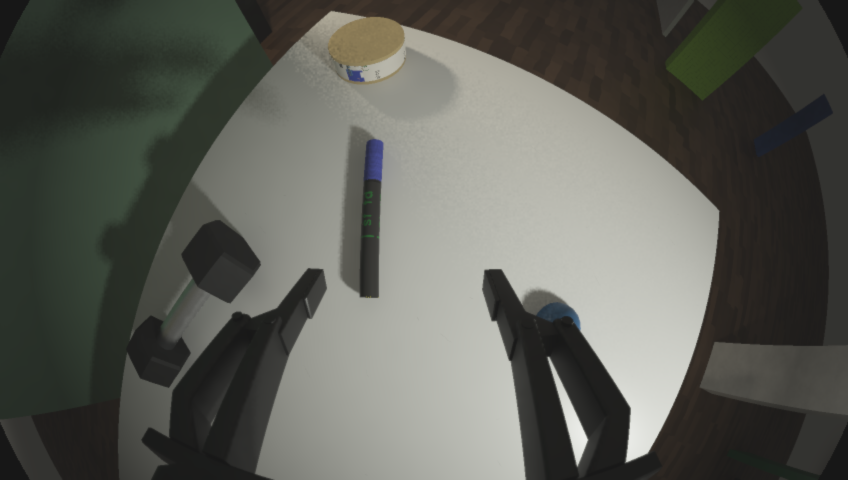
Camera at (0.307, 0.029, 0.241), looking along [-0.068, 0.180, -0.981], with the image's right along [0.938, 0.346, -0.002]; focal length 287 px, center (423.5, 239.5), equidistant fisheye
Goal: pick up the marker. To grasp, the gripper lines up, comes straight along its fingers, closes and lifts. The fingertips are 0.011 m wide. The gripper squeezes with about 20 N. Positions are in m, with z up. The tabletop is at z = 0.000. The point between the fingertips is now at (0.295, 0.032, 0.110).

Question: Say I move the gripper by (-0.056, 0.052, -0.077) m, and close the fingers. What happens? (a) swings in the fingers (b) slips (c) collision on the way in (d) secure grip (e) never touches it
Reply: e

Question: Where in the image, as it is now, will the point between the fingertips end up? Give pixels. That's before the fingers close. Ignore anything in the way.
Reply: (367, 197)

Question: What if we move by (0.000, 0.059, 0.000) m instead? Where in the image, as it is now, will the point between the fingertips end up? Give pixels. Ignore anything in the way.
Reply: (445, 167)

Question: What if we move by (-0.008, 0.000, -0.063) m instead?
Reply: (398, 281)

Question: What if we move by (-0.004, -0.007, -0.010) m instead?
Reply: (392, 291)

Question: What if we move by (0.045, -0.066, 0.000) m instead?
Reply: (443, 436)

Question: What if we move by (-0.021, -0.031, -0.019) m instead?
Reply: (348, 322)

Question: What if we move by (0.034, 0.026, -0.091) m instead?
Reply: (463, 270)

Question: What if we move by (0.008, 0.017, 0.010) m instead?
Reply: (433, 249)

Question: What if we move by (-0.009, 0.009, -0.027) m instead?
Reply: (396, 262)
